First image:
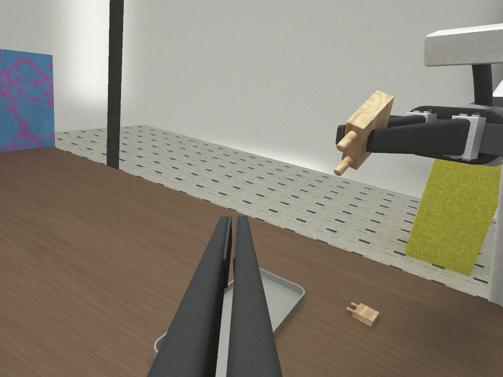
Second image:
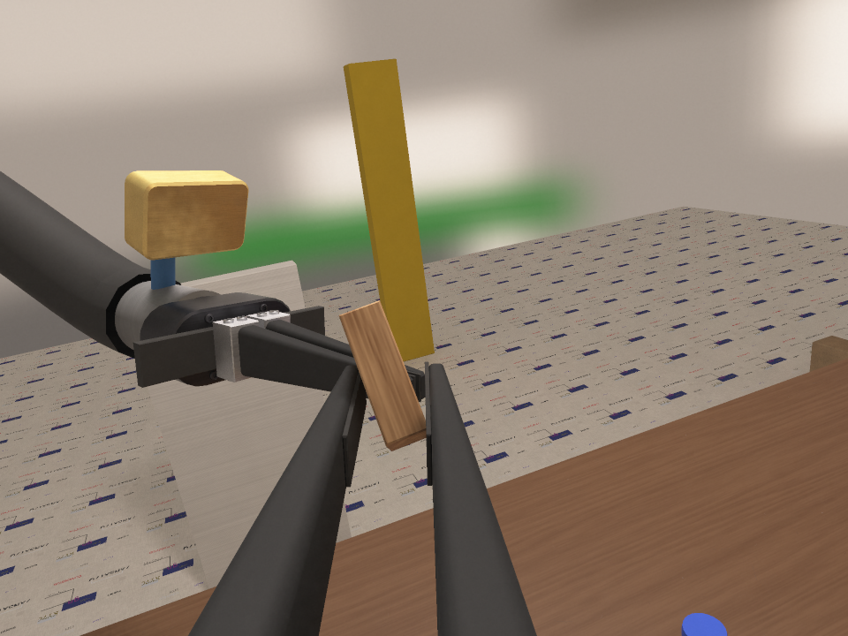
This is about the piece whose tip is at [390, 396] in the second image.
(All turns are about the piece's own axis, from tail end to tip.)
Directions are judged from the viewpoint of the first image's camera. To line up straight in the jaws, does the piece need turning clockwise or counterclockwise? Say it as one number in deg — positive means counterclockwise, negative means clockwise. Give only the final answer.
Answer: 20

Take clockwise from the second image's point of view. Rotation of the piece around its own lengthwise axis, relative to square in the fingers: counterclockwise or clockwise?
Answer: counterclockwise

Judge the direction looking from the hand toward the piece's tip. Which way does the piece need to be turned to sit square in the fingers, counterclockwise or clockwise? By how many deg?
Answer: clockwise, 20 degrees
